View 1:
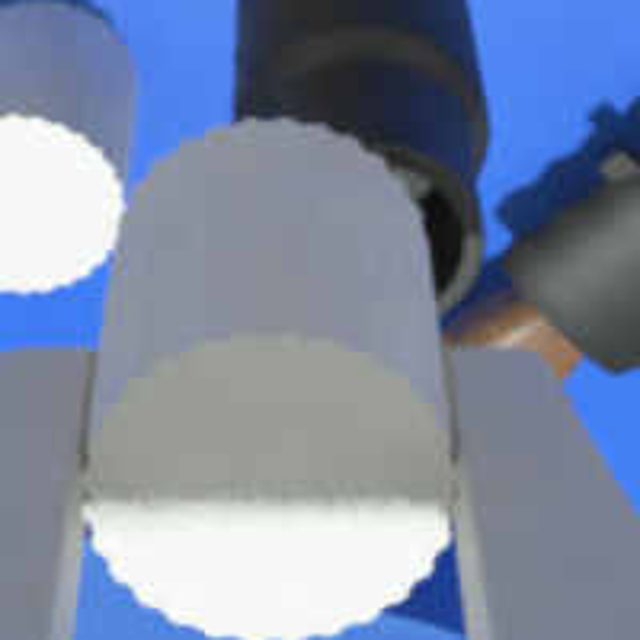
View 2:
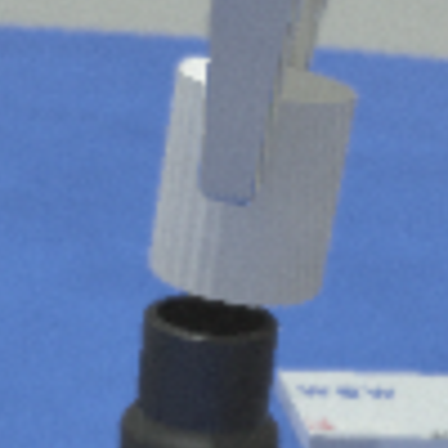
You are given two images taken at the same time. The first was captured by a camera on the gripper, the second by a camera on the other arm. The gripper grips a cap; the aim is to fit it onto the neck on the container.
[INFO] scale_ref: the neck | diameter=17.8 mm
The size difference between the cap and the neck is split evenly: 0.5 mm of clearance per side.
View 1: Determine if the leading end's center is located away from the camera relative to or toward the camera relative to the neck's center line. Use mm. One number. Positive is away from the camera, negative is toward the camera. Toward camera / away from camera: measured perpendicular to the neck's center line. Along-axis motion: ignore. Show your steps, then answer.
View 1: leading end at (270,257), neck at (368,246)
View 2: leading end at (235,274), neck at (211,315)
Let g be the gap along the axis, d the offset away from view 1's camera, and s the offset to the right in view 1
s ≈ -7.4 mm
In view 1 it looks 0.3 mm out along the axis: 0.57 g + 0.82 d + 0.04 s = 0.3
In view 2 it looks 5.7 mm out along the axis: 0.94 g + 0.04 d - 0.33 s = 5.7
Solving: g = 3.5 mm, d = -1.7 mm
Answer: -1.7
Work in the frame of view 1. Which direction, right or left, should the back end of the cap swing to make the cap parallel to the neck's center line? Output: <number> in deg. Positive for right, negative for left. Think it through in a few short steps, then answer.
Leading end at (270,257)
20 mm back along its center line: (270,423)
If it were straight, that would be at (268,437)
The difference has a component of 1.8 px right
At about 15.47 px/mm, that's 1.8 / 15.47 = 0.1 mm
Its back end leans asin(0.1 / 20) = 0° that way
Answer: 0
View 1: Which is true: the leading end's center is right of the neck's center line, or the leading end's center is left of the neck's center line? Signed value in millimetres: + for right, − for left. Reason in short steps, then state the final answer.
Leading end at (270,257), neck at (368,246)
Gap along the axis ≈ 3.5 mm
Pushed straight on, it lands at (270,229)
Its miss has a component of 98.1 px left
Scale that way ≈ 13.2 px/mm
Offset = 98.1 / 13.2 = 7.4 mm
Answer: -7.4
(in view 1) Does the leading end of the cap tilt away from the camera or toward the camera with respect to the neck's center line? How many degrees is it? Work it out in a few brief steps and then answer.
If it were straight, the cap would be seen about 35° from end-on
It's seen about 32° from end-on
Its back end leans 35 - 32 = 3° toward the camera, so its leading end points away from the camera
Answer: Away, 3°
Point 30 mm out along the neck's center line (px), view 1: (389,526)
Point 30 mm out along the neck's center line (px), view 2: (234,90)
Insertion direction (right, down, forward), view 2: [-0.11, 0.89, 0.45]
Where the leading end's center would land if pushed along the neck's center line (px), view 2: (232,299)
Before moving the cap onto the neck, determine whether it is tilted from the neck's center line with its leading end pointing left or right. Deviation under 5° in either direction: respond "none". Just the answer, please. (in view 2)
none
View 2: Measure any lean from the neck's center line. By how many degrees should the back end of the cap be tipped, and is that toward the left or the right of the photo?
3°, toward the left.
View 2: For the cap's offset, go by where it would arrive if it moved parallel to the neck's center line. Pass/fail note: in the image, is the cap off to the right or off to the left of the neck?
Off to the right
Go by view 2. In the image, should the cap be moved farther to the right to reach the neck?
No
